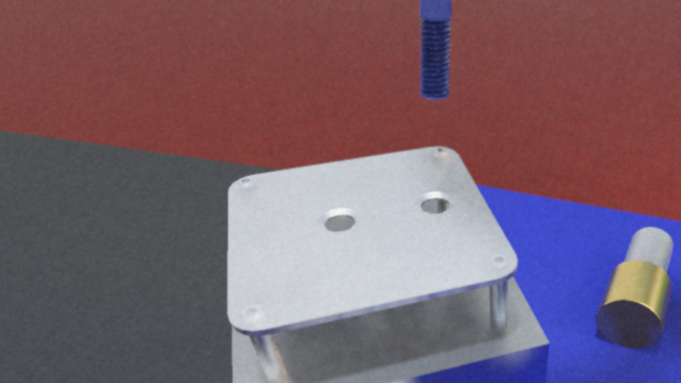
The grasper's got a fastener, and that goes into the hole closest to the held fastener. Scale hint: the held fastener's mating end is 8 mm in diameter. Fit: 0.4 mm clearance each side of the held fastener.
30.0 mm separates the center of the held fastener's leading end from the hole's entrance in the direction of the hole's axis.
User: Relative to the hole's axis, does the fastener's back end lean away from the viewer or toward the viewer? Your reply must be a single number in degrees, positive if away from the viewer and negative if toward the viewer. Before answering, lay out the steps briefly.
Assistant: If it were straight, the fastener would be seen about 67° from end-on
It's seen about 73° from end-on
Its back end leans 73 - 67 = 6° away from the viewer, so its lower end points toward the viewer
Answer: 6
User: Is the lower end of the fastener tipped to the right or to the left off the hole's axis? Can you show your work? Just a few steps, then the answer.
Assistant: Lower end at [434, 95]
20 mm back along its center line: [435, 13]
If it were straight, that would be at [428, 15]
The difference has a component of 7.3 px to the right
At about 4.06 px/mm, that's 7.3 / 4.06 = 1.8 mm
Its back end leans asin(1.8 / 20) = 5° that way, so its lower end points to the left
Answer: left
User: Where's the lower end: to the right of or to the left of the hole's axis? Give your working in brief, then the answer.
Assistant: Lower end at [434, 95], hole at [435, 202]
Gap along the axis ≈ 30.0 mm
Pushed straight in, it lands at [441, 191]
Its miss has a component of 7.2 px to the right
Scale that way ≈ 3.32 px/mm
Offset = 7.2 / 3.32 = 2.2 mm
Answer: right
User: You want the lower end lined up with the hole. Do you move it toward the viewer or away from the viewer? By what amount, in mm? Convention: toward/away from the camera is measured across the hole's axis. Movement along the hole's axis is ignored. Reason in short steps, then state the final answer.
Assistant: Lower end at [434, 95], hole at [435, 202]
Gap along the axis ≈ 30.0 mm
Pushed straight in, it lands at [441, 191]
Its miss has a component of 11.1 px away from the viewer
Scale that way ≈ 1.82 px/mm
Offset = 11.1 / 1.82 = 6.1 mm
Answer: toward, 6.1 mm
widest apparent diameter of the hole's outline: 29 px
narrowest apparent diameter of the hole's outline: 16 px
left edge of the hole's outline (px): [420, 203]
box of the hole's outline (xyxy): [420, 194, 449, 211]
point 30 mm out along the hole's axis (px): [427, 105]
